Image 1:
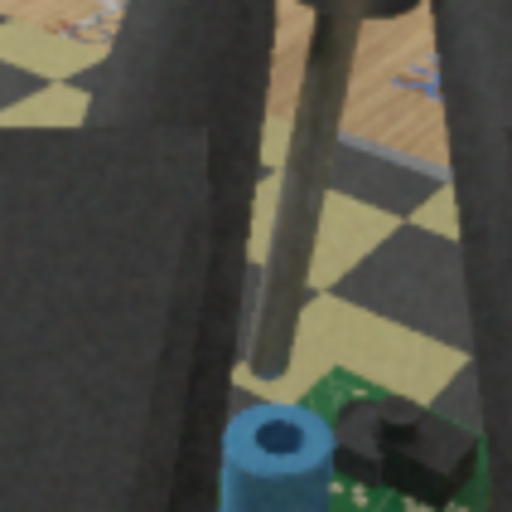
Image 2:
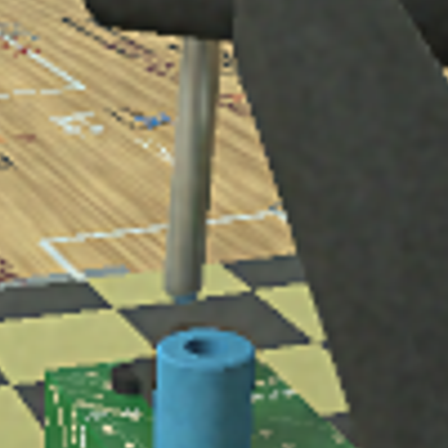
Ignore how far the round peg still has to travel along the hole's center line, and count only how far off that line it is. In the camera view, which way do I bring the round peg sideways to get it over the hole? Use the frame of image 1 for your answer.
To the right

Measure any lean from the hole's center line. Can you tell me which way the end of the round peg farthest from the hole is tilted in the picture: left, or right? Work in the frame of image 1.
Right

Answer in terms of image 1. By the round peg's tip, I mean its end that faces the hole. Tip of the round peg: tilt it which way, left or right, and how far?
7° to the right

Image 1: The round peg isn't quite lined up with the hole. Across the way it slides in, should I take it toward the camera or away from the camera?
toward

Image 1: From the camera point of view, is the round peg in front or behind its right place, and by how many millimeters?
Behind, 2.2 mm
